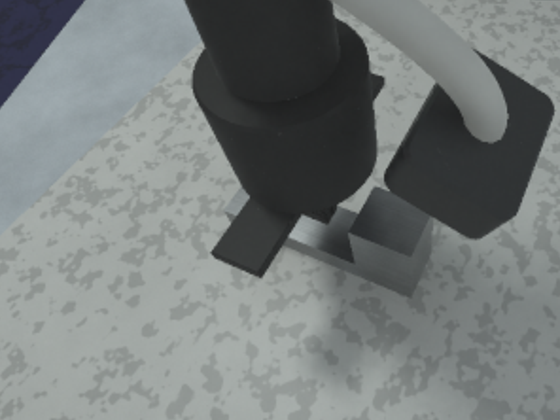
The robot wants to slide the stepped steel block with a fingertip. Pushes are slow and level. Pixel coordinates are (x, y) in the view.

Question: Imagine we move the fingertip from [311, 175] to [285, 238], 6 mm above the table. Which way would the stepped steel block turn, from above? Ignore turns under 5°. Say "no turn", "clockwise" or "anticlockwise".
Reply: anticlockwise
